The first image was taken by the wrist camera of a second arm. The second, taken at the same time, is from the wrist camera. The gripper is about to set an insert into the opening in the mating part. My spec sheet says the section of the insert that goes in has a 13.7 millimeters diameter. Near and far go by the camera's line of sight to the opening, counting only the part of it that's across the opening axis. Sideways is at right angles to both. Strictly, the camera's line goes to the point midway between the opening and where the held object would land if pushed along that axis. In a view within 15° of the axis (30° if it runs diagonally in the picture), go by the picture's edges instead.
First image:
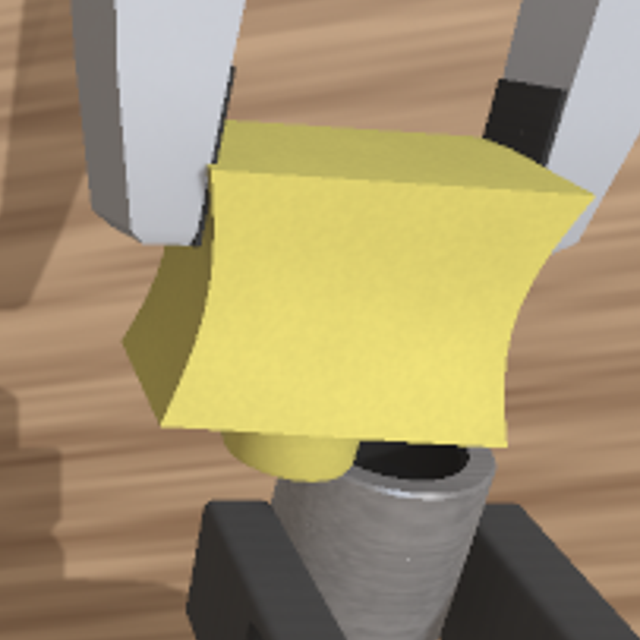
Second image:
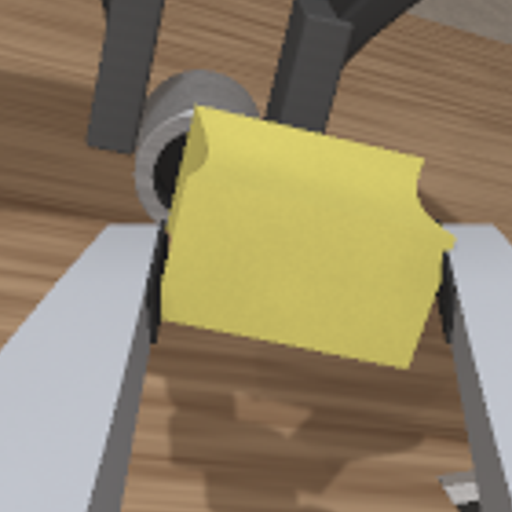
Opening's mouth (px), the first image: (391, 439)
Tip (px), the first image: (285, 450)
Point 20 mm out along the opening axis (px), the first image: (437, 275)
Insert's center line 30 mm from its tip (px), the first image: (354, 180)
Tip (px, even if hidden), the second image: (292, 174)
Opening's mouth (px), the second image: (204, 177)
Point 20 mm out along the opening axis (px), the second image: (209, 229)
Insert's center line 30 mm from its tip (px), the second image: (302, 267)
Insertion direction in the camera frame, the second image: [-0.12, -0.40, 0.91]
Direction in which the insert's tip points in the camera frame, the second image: [-0.05, -0.45, 0.89]
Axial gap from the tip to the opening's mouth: 0.7 mm
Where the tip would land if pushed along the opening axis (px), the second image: (291, 173)
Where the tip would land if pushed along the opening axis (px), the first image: (283, 455)

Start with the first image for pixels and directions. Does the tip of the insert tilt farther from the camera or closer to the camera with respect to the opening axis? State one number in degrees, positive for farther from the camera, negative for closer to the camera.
-4.8

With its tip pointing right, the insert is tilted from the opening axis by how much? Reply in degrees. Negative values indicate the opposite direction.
-0.9

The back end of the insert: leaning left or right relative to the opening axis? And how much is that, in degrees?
Right, 0.9°

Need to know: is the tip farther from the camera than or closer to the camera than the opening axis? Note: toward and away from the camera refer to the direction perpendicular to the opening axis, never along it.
Closer
